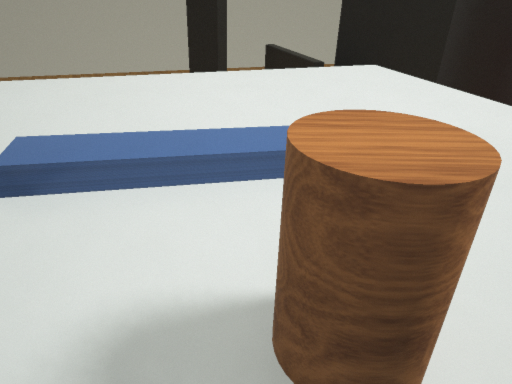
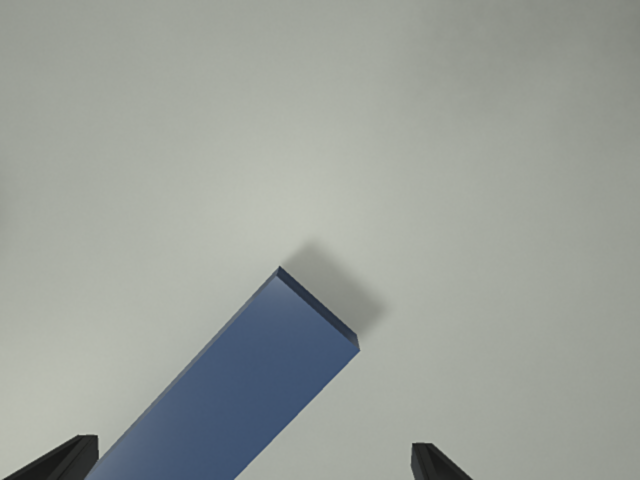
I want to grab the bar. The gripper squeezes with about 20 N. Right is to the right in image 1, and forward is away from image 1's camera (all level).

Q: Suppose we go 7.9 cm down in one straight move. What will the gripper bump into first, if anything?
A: Nothing
